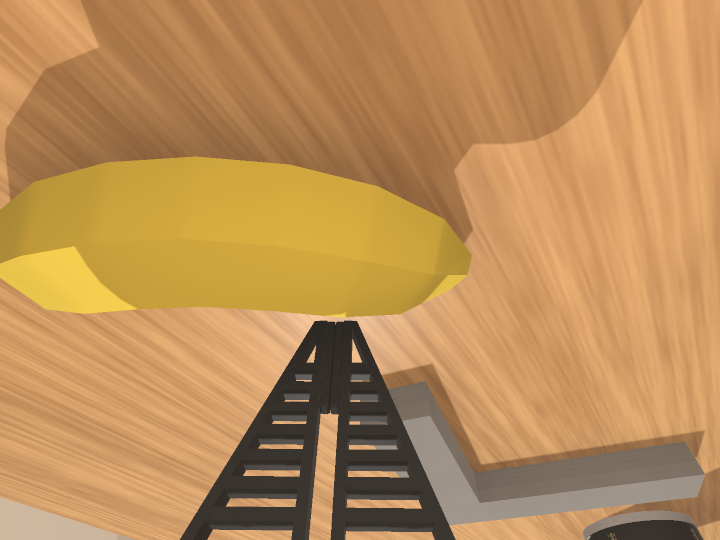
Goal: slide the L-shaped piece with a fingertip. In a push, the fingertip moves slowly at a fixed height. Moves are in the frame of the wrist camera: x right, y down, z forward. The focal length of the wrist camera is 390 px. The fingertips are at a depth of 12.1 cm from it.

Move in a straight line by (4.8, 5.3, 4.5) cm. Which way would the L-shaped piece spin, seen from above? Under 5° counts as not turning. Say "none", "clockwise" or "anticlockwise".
none

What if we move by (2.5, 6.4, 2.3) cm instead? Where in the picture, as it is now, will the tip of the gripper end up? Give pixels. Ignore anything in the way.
(407, 491)

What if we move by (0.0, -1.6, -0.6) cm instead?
(335, 273)
